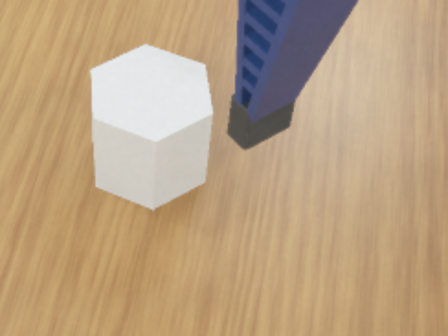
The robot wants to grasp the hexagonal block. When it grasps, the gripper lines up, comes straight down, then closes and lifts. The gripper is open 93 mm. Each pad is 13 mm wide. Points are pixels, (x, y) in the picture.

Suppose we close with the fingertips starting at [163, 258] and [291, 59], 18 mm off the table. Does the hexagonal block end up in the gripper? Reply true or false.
false
